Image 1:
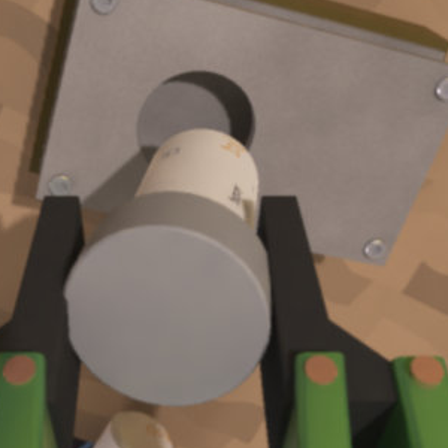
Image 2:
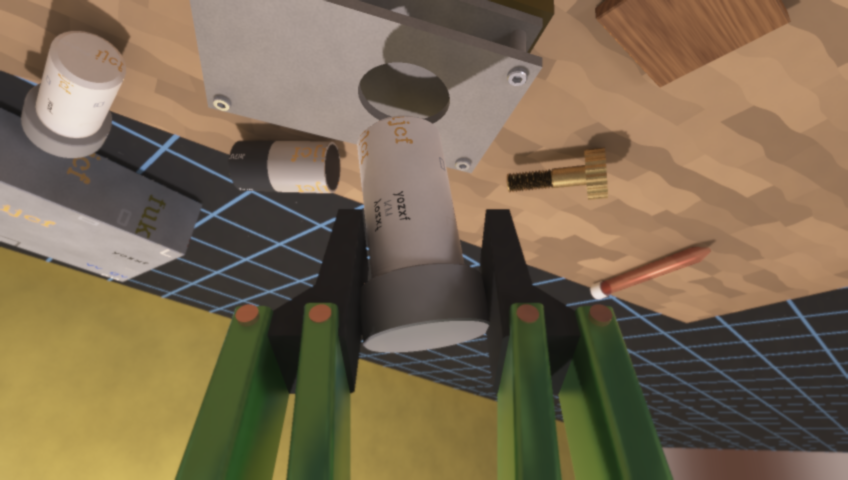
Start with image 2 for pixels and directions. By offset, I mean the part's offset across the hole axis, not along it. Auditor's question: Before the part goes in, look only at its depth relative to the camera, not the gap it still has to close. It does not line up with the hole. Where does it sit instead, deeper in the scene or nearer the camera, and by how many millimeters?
Nearer the camera, 4.5 mm
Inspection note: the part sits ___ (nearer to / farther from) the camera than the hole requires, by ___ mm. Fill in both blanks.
Nearer to, 4.5 mm
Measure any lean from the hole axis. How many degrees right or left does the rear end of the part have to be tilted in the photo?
15° left.
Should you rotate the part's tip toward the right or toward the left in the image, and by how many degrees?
Toward the right, 15°
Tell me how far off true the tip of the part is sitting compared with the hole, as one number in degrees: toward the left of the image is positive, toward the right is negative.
15°
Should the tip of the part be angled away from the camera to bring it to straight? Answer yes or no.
yes
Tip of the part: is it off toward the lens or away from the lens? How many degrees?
Toward the lens, 2°
